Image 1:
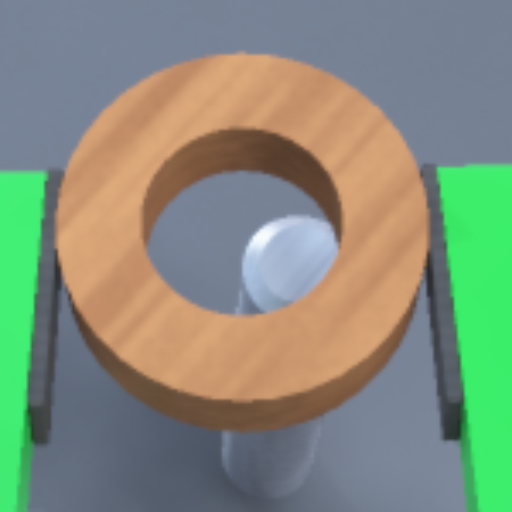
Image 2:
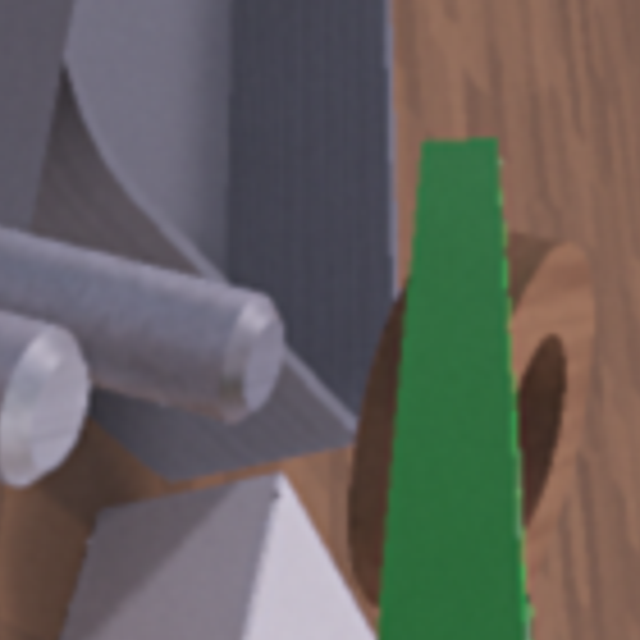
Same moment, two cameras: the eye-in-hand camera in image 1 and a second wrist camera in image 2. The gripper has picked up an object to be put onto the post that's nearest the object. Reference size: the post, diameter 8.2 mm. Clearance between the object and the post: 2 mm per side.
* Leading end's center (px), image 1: (242, 259)
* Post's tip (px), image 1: (301, 264)
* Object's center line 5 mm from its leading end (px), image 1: (242, 230)
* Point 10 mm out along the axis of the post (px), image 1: (311, 209)
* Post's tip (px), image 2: (264, 363)
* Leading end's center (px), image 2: (422, 413)
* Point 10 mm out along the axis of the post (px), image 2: (415, 403)
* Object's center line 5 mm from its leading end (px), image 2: (504, 432)
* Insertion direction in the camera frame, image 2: [-0.93, -0.22, 0.29]
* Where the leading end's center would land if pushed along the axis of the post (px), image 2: (227, 361)
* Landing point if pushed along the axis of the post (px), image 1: (235, 324)

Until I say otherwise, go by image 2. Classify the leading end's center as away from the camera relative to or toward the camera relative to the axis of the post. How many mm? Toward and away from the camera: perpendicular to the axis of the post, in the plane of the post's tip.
Toward, 6.5 mm

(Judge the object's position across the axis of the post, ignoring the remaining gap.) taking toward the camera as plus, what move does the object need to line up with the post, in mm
-6.5 mm

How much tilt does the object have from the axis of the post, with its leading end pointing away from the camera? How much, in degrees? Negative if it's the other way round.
2

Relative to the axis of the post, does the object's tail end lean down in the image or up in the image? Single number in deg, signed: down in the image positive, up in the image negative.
-2

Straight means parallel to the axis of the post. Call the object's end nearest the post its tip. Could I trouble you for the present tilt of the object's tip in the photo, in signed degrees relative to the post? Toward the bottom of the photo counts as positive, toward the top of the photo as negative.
+2°

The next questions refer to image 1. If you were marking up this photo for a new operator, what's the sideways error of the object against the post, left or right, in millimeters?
Left, 3.9 mm

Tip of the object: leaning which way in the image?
Right

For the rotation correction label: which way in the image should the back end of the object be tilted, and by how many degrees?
Right, 3°
